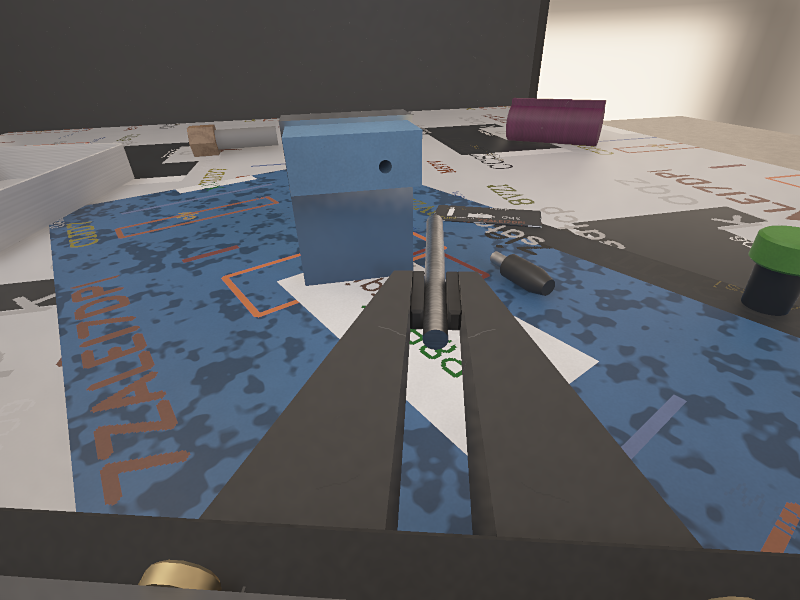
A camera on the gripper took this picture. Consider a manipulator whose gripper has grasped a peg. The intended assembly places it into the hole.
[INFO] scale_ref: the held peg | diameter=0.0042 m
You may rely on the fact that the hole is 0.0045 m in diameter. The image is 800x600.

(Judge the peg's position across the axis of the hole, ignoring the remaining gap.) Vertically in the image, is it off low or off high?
Low
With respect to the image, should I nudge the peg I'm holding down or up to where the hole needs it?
up
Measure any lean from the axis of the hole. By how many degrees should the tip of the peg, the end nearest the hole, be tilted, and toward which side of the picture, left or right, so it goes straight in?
15.1° to the left
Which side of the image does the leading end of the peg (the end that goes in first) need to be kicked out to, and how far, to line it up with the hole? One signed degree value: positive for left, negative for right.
15.1°
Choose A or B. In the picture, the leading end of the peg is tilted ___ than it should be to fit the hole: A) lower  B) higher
B
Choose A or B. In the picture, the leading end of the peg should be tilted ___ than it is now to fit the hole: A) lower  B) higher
A
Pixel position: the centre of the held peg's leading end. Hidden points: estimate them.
(434, 222)
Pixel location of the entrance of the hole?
(385, 166)
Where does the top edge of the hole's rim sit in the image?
(385, 159)
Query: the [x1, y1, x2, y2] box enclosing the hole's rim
[378, 159, 391, 173]
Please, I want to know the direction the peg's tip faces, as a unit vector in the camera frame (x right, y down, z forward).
[0.07, -0.55, 0.83]
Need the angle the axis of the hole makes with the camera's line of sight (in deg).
16.0
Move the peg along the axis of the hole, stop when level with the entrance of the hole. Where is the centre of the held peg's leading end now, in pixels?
(402, 180)
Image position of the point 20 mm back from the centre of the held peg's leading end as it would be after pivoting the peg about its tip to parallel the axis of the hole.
(458, 253)
